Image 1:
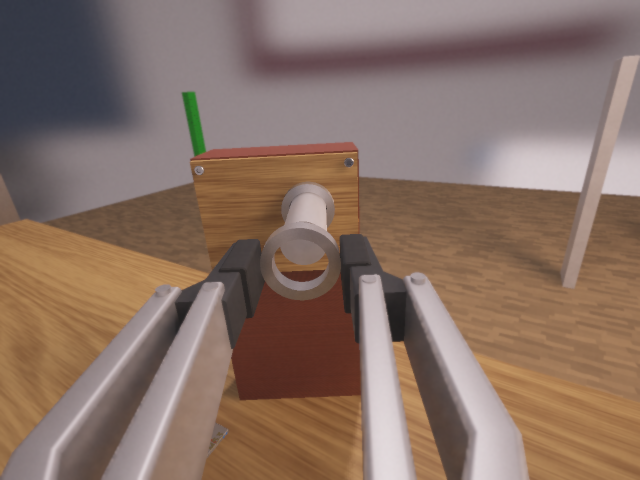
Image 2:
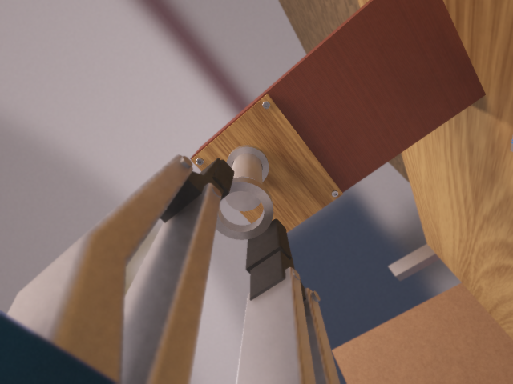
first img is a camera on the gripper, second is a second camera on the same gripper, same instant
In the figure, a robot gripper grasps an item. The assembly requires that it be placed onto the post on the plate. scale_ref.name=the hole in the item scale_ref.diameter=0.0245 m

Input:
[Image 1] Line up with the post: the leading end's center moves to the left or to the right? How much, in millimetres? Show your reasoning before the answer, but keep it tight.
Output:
Leading end at (301, 258), post at (303, 243)
Gap along the axis ≈ 16.4 mm
Pushed straight on, it lands at (303, 243)
Its miss has a component of 0.0 px to the right
Scale that way ≈ 2.03 px/mm
Offset = 0.0 / 2.03 = 0.0 mm
Answer: 0.0 mm
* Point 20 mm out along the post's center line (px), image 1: (301, 262)
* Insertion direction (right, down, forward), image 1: [-0.01, -0.39, 0.92]
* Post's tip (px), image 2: (243, 194)
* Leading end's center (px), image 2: (241, 206)
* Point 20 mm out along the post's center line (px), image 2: (241, 208)
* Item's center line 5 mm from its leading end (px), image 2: (241, 210)
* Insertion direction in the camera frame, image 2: [0.00, -0.38, 0.92]
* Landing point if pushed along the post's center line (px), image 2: (243, 194)
